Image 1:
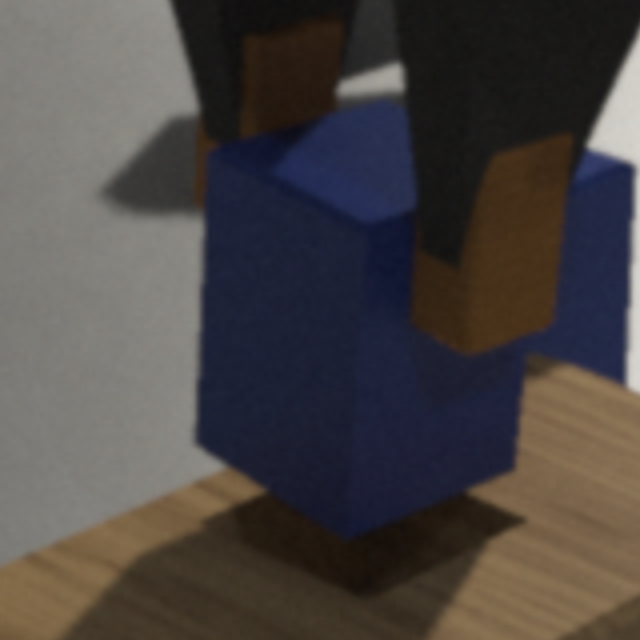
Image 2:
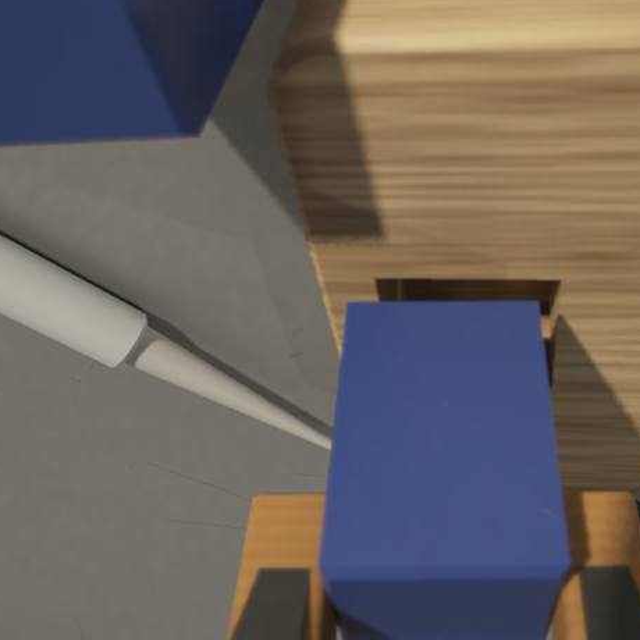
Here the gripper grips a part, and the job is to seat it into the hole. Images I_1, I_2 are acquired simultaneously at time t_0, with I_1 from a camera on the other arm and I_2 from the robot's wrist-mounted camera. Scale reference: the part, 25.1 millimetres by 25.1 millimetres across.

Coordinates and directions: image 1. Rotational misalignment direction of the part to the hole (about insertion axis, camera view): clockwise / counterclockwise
clockwise
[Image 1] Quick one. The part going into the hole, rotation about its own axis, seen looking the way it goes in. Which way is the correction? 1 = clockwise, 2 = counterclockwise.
2
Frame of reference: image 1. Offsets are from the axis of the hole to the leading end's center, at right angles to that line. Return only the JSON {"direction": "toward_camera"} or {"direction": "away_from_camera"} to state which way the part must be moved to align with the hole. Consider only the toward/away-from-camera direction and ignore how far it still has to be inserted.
{"direction": "toward_camera"}
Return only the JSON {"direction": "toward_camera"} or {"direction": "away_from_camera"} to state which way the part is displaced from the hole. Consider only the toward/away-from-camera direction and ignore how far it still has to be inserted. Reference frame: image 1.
{"direction": "away_from_camera"}
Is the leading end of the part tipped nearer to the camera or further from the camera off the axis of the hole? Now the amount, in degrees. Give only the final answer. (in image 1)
3° further
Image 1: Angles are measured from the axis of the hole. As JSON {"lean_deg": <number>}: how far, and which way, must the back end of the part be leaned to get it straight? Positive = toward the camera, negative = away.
{"lean_deg": -3}
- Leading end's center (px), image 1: (354, 464)
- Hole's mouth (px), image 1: (365, 520)
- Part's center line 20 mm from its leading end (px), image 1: (366, 302)
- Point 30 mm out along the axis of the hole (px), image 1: (366, 269)
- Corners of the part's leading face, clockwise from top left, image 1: (206, 453), (363, 395), (502, 476), (345, 540)
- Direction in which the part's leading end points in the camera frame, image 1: [-0.10, 0.89, 0.44]
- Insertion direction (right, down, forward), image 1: [-0.04, 0.92, 0.40]
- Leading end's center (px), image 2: (443, 354)
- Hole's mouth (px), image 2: (470, 337)
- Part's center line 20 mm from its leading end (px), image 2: (443, 479)
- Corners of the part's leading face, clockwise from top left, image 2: (355, 301), (530, 300), (517, 398), (369, 399)
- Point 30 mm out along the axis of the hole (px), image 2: (459, 526)
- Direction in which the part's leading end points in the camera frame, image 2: [-0.01, -0.75, 0.66]
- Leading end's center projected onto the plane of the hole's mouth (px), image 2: (445, 328)
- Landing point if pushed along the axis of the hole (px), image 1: (354, 503)
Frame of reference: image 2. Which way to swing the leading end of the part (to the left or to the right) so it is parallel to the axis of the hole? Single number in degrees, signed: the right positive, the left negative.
4
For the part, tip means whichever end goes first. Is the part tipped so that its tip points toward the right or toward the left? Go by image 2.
Its tip points toward the left.
